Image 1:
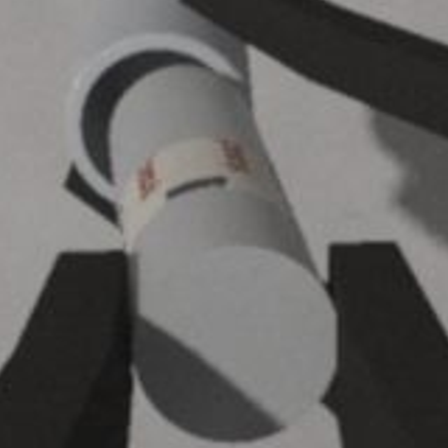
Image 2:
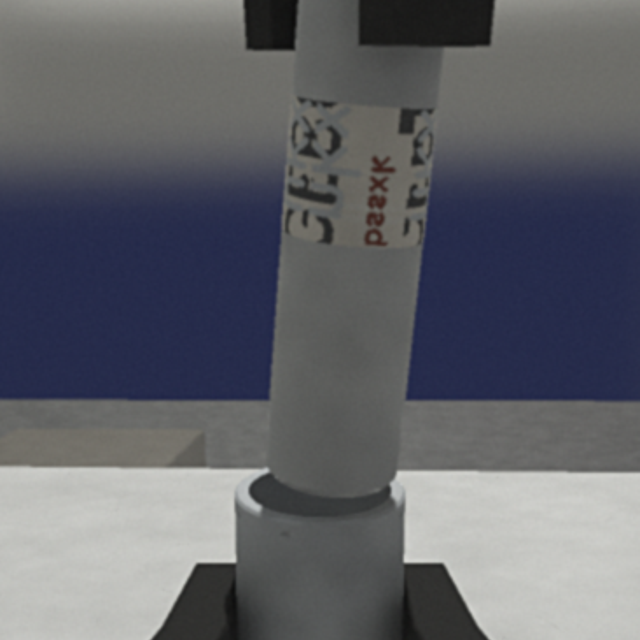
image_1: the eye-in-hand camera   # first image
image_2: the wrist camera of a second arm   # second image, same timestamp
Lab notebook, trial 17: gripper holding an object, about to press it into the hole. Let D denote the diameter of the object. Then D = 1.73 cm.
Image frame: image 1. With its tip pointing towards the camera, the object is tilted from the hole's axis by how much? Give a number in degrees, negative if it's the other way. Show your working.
If it were straight, the object would be seen about 19° from end-on
It's seen about 16° from end-on
Its rear end leans 19 - 16 = 3° towards the camera, so its tip points away from the camera
Final answer: -3

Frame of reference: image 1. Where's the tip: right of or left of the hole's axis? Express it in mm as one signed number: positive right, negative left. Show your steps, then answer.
Tip at (181, 134), hole at (159, 125)
Gap along the axis ≈ 3.2 mm
Pushed straight in, it lands at (182, 125)
Its miss has a component of 22.5 px right
Scale that way ≈ 8.27 px/mm
Offset = 22.5 / 8.27 = 2.7 mm
Final answer: 2.7

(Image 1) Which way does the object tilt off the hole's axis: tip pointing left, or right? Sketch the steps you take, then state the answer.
Tip at (181, 134)
50 mm back along its center line: (221, 286)
If it were straight, that would be at (175, 311)
The difference has a component of 44.3 px right
At about 11.02 px/mm, that's 44.3 / 11.02 = 4.0 mm
Its rear end leans asin(4.0 / 50) = 5° that way, so its tip points left
Final answer: Left
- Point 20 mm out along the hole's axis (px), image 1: (155, 183)
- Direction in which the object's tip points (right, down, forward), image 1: [-0.08, -0.16, 0.98]
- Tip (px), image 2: (330, 472)
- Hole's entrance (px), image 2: (320, 489)
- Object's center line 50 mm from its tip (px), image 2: (366, 78)
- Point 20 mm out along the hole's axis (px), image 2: (320, 343)
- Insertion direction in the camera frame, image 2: [0.00, 0.97, 0.25]
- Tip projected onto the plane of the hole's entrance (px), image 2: (330, 495)
